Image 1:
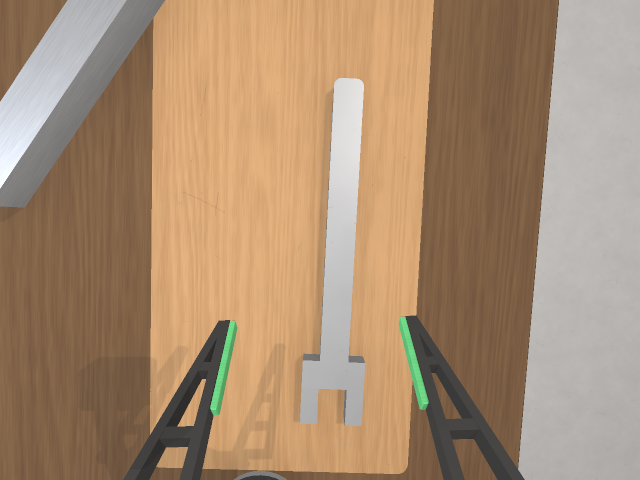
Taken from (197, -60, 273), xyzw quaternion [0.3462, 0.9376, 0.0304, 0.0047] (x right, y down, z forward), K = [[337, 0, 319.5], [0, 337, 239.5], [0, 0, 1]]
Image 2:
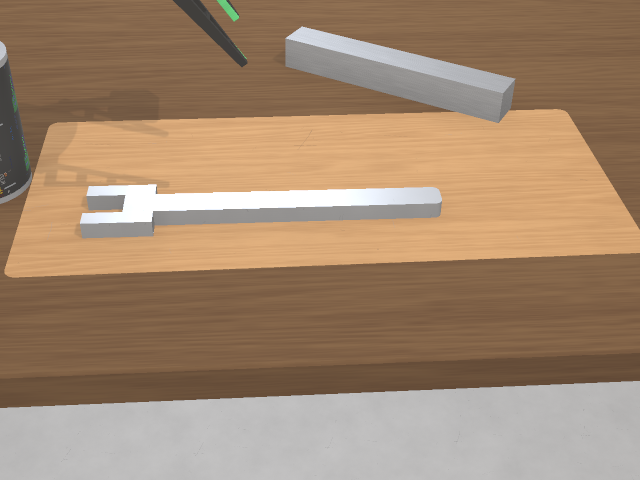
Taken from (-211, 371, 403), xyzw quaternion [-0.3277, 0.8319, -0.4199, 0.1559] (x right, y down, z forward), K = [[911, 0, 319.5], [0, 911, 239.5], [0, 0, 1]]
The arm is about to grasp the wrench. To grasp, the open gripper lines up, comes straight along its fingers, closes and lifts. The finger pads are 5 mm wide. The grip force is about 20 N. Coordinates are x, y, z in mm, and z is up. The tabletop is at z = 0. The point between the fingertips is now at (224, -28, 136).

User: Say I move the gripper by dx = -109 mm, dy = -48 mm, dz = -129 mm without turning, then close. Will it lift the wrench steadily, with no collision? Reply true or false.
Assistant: false
